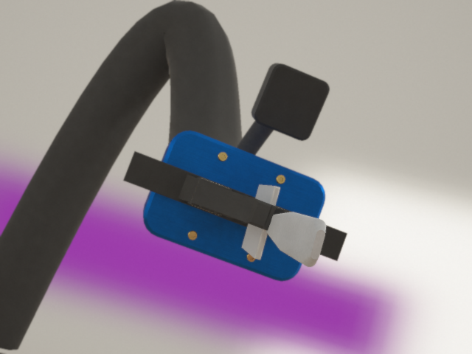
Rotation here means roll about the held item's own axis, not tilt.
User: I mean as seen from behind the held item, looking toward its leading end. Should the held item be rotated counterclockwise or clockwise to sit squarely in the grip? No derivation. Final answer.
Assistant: counterclockwise
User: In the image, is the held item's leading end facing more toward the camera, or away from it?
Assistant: toward
